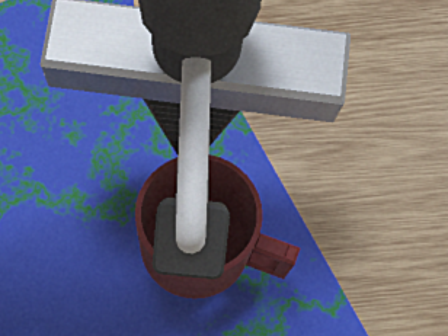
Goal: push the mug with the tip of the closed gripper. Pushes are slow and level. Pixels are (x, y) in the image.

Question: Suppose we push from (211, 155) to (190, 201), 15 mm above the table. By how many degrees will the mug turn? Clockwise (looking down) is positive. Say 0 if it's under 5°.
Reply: -11
